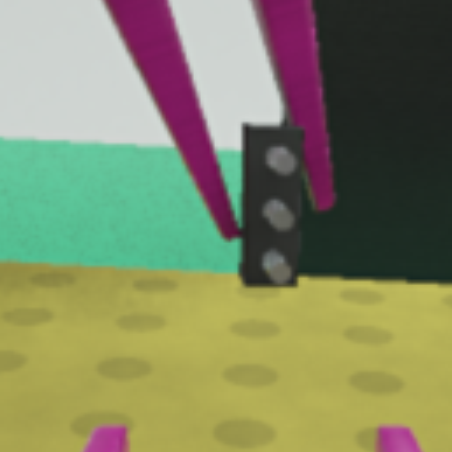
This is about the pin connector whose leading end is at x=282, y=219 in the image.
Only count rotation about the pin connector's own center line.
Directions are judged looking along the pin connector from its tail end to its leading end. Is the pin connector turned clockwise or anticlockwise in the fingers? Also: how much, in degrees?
Anticlockwise, 19°
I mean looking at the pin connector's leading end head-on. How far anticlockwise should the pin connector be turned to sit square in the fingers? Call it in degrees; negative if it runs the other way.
19
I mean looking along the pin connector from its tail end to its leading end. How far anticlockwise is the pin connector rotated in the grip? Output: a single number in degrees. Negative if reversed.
19
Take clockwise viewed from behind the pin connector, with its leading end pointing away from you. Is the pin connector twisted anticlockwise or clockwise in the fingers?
Anticlockwise
